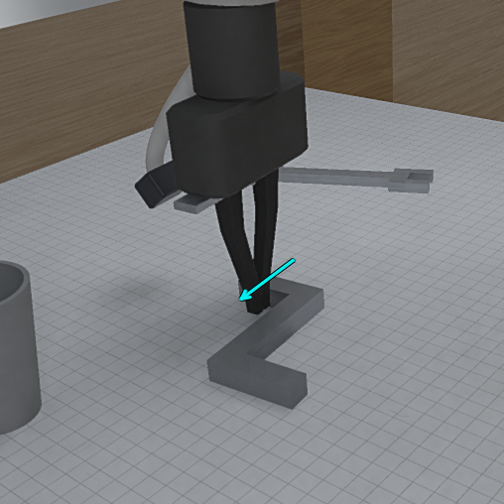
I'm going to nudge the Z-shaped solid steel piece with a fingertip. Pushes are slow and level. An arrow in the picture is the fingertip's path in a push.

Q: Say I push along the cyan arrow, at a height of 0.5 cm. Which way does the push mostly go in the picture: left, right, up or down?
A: left

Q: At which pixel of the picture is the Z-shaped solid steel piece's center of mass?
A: [269, 332]

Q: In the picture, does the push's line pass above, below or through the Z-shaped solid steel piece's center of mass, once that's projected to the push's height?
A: Above it

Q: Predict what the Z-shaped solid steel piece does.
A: It slides, and turns counterclockwise by about 15° (seen from above).
